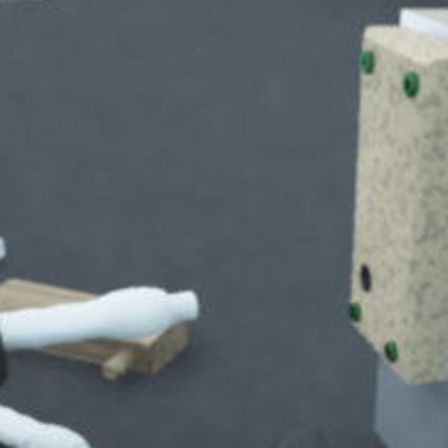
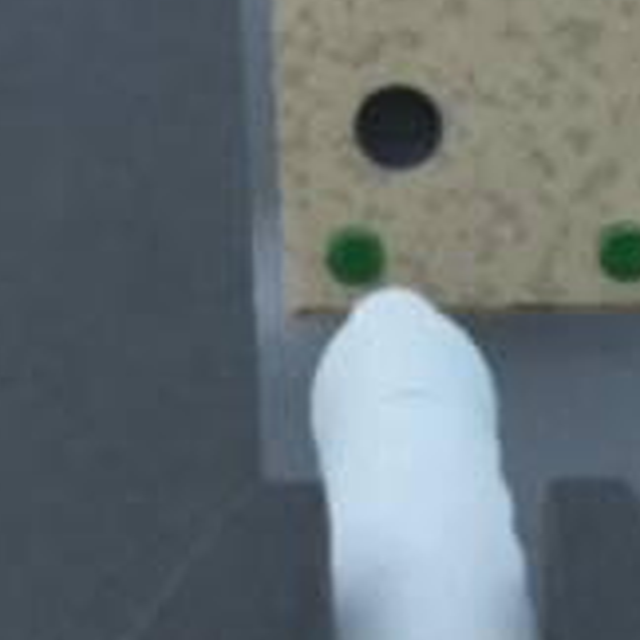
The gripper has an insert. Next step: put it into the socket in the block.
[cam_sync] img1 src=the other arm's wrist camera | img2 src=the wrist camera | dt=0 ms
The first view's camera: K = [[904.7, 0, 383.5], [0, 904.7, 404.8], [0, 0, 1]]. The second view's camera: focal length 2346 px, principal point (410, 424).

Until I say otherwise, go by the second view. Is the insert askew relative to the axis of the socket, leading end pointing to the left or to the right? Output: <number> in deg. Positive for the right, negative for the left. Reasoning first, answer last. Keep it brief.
Leading end at (393, 331)
30 mm back along its center line: (423, 559)
If it were straight, that would be at (386, 560)
The difference has a component of 37.4 px to the right
At about 21.84 px/mm, that's 37.4 / 21.84 = 1.7 mm
Its tail end leans asin(1.7 / 30) = 3° that way, so its leading end points to the left
Final answer: -3

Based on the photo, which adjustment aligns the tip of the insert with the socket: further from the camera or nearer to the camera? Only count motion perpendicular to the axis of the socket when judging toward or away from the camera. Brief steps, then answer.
The second view: leading end at (393, 331), socket at (398, 127)
The first view: leading end at (193, 305), socket at (365, 278)
Let g be the gap along the axis, d the offset away from the second view's camera, and s the offset to the right in the second view
s ≈ 0.1 mm
In the second view it looks 11.7 mm out along the axis: 0.27 g + 0.96 d = 11.7
In the first view it looks 35.4 mm out along the axis: 0.93 g + 0.18 d - 0.33 s = 35.4
Solving: g = 37.8 mm, d = 1.6 mm
Final answer: nearer
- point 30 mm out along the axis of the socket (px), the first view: (231, 294)
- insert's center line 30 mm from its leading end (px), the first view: (39, 327)
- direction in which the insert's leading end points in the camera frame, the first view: [0.89, -0.19, 0.42]
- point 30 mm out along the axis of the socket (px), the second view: (394, 262)
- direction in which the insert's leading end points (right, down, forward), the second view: [-0.05, -0.39, 0.92]
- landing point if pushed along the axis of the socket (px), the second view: (398, 147)
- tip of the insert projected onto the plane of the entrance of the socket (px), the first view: (365, 284)

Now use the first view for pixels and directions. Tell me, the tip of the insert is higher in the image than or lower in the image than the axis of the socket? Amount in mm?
lower, 1.3 mm

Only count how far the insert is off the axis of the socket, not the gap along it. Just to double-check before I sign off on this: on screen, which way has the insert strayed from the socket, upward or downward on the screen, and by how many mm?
Downward, 1.3 mm

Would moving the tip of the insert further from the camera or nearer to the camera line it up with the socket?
nearer

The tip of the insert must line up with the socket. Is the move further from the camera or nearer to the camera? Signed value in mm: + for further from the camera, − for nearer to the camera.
-0.6
